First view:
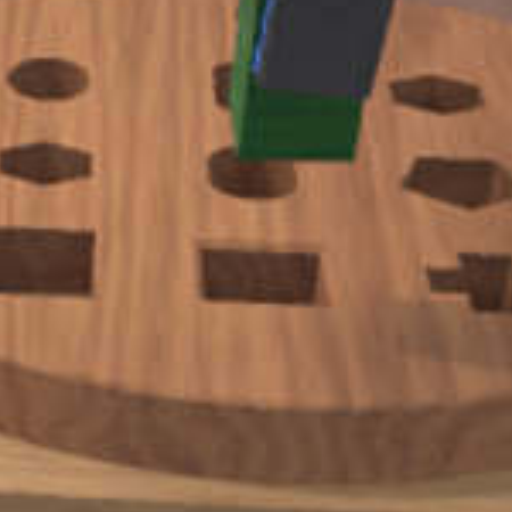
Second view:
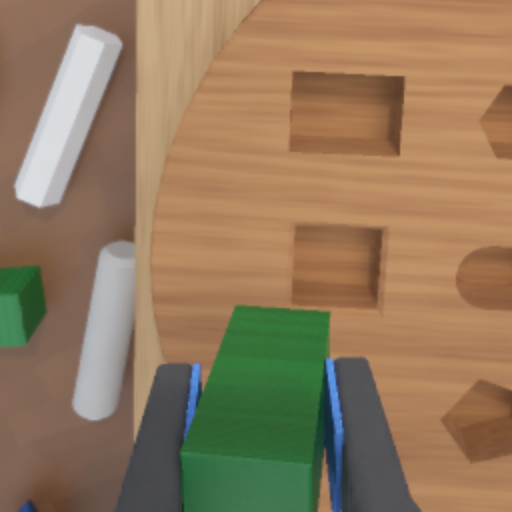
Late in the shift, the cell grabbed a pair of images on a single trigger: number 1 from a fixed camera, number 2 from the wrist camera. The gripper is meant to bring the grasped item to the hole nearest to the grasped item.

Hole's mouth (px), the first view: (264, 271)
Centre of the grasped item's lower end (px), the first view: (289, 133)
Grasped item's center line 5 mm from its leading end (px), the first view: (293, 105)
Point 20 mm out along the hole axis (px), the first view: (277, 163)
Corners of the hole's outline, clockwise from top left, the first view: (200, 241), (321, 247), (330, 303), (205, 297)
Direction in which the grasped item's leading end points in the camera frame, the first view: [0.02, 0.76, 0.65]
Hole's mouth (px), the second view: (336, 270)
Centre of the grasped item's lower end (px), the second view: (282, 350)
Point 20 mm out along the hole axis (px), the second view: (340, 320)
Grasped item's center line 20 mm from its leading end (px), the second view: (265, 428)
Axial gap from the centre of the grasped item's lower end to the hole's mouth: 31 mm
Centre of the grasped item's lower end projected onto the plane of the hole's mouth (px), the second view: (287, 267)
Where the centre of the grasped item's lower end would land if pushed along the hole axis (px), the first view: (268, 303)
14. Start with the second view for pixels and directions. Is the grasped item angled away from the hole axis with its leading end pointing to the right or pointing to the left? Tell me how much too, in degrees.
Right, 6.0 deg
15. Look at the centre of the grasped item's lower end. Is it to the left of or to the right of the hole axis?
Left
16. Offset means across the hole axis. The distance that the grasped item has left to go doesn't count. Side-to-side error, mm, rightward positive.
-12 mm
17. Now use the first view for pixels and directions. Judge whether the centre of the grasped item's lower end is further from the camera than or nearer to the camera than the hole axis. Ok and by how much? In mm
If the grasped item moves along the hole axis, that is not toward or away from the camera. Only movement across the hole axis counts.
Nearer, 12 mm
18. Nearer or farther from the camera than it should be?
nearer
